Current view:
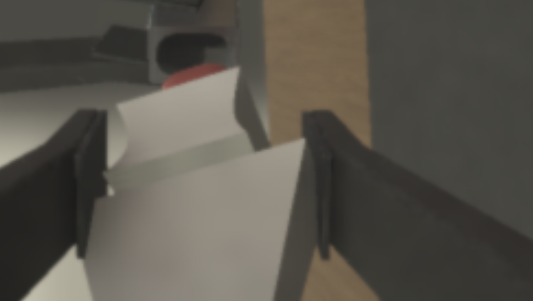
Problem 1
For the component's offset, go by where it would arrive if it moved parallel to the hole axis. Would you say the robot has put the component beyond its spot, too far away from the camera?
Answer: Yes
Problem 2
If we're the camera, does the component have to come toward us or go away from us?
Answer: toward us
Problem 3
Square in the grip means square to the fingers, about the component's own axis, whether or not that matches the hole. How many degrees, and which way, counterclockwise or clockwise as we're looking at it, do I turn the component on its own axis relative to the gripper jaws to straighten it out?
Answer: 20 degrees clockwise
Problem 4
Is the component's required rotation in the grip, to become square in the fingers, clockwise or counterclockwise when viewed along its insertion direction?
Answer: Clockwise
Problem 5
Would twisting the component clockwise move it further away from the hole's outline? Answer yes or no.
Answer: No
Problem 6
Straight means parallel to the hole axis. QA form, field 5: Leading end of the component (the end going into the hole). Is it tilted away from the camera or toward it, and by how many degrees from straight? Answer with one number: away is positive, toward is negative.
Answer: -2°
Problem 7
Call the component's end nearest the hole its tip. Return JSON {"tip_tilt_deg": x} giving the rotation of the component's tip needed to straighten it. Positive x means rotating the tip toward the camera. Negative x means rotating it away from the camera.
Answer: {"tip_tilt_deg": -2}
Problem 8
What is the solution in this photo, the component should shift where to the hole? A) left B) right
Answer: A
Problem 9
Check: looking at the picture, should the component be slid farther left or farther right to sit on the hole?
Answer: Farther left
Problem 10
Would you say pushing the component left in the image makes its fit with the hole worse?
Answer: No
